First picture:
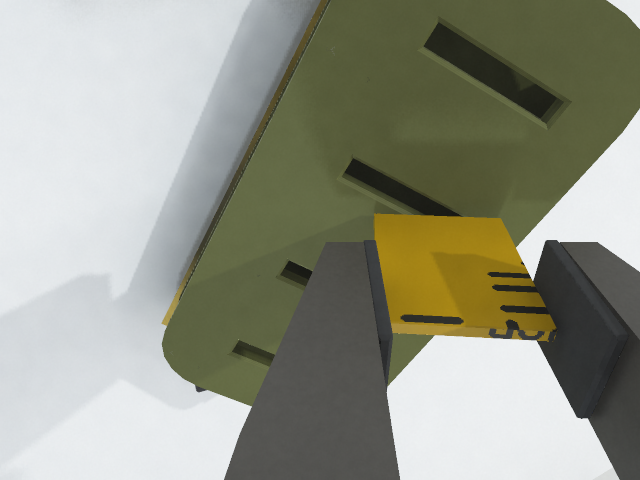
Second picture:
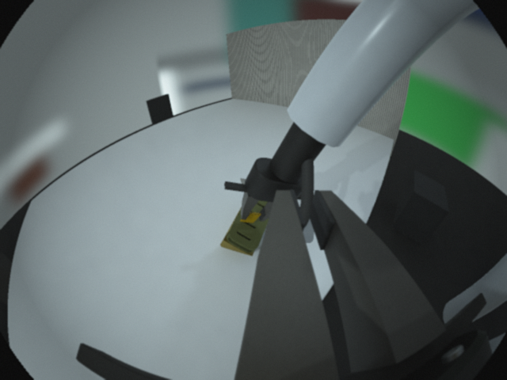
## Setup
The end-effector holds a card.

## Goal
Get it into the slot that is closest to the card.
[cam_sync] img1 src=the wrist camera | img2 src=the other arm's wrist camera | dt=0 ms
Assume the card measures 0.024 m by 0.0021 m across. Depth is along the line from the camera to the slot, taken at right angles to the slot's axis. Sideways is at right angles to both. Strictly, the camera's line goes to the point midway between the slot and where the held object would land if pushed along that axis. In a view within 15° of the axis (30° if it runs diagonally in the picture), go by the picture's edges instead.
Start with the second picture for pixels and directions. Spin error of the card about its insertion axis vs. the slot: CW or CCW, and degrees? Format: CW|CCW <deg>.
CCW 29
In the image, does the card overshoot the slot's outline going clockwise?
No.
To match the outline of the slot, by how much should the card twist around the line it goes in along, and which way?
Clockwise, 29°.
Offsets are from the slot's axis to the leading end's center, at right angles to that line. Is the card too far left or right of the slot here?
left
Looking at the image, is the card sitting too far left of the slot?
Yes
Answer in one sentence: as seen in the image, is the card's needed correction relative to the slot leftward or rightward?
Its needed correction is rightward.
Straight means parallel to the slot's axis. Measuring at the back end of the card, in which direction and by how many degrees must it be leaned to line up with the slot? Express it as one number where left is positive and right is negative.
+3°
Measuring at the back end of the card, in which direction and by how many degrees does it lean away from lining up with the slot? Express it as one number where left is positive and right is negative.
-3°
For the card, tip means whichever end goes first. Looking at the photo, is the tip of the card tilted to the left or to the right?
To the left.
